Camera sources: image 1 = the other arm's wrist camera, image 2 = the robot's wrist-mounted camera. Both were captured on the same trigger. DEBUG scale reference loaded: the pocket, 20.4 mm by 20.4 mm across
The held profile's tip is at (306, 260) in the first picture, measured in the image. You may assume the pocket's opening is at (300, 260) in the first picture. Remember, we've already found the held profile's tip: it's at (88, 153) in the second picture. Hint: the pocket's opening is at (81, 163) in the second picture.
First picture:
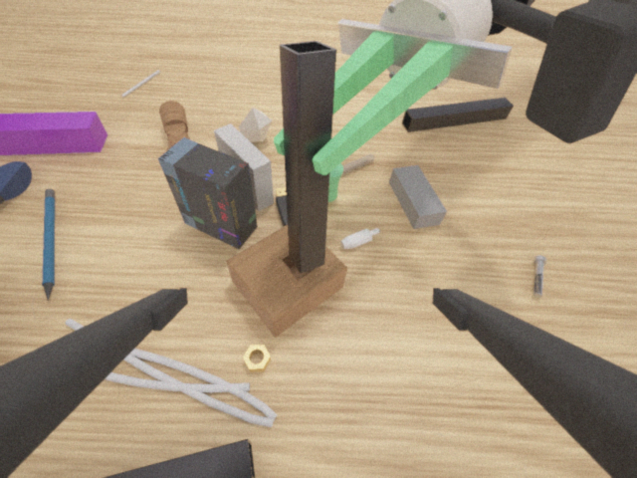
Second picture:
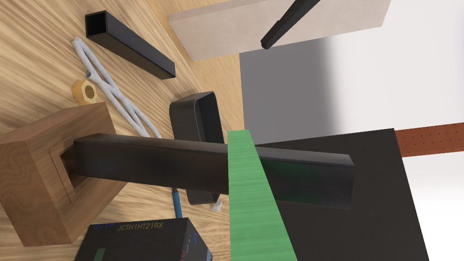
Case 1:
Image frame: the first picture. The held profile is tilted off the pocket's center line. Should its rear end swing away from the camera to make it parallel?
no

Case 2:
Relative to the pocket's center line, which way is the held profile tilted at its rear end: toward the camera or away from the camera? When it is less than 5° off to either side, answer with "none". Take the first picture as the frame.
away

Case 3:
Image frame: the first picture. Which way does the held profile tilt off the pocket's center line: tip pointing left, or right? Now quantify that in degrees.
right, 2°

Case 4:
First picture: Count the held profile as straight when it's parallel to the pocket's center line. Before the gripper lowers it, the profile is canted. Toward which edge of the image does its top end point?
Left

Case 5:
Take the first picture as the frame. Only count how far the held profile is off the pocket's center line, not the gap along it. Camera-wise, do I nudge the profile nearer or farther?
farther

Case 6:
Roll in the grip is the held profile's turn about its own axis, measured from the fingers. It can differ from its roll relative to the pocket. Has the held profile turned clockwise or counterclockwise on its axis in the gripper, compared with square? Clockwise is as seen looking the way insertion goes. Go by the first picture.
clockwise

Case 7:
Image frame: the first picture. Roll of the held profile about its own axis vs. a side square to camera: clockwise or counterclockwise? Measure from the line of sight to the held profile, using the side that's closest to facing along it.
counterclockwise

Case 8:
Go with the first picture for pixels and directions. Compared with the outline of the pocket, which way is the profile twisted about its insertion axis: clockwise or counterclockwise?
It's twisted clockwise.

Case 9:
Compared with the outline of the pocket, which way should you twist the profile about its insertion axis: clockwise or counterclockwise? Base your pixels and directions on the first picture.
Twist it counterclockwise.

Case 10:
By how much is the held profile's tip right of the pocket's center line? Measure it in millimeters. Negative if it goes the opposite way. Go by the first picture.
4.3

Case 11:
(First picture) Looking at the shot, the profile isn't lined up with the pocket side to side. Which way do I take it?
Left

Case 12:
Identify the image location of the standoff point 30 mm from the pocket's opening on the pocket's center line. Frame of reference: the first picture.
(301, 236)

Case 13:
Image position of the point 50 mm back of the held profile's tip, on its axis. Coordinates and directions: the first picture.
(306, 203)

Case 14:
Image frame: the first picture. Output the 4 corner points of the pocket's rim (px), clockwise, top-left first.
(281, 258), (303, 244), (320, 262), (298, 277)

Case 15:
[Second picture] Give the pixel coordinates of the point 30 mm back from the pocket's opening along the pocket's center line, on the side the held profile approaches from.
(129, 157)

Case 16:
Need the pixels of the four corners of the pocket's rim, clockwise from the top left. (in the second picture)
(62, 155), (86, 140), (98, 170), (76, 188)

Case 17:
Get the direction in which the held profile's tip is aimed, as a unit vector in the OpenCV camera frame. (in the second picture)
[-0.97, -0.07, 0.24]

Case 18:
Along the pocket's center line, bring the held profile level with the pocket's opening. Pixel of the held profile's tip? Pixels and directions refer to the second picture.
(77, 154)

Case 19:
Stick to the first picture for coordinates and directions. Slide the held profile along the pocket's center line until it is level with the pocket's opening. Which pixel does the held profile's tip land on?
(306, 265)

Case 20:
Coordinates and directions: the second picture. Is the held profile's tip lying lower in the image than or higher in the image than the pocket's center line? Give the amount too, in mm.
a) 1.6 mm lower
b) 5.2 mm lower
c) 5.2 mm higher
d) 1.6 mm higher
c

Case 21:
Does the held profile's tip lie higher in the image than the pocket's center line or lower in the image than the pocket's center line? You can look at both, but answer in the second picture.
higher
